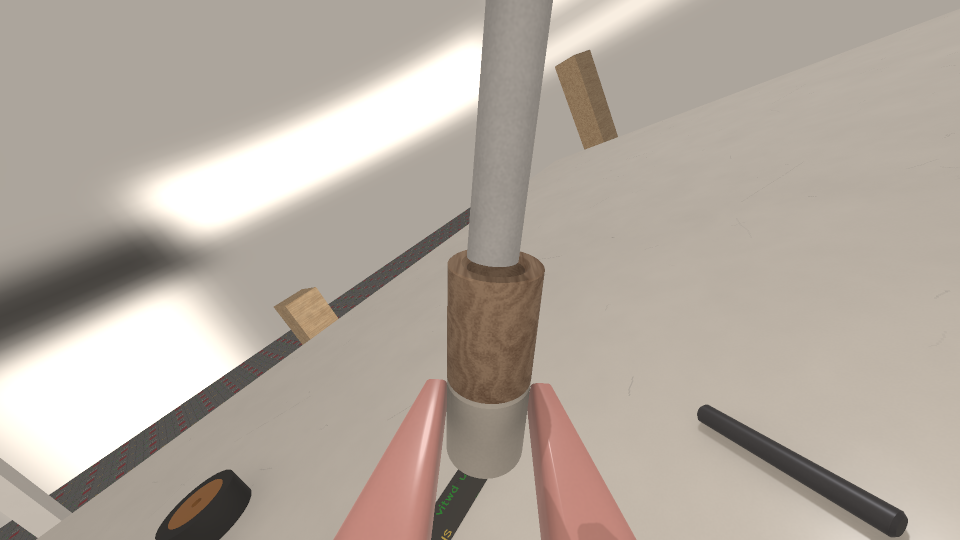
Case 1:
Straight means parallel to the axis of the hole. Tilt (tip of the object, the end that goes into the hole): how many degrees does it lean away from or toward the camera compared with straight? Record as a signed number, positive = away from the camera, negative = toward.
-2°
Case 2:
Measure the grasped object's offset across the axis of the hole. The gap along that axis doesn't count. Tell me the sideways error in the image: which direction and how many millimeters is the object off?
Left, 0.9 mm
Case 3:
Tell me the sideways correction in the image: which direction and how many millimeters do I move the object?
Right, 0.9 mm
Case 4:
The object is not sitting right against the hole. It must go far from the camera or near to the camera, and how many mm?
Far from the camera, by 3.2 mm.
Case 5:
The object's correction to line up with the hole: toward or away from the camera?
Away
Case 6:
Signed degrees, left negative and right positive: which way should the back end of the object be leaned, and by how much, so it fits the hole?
-2°
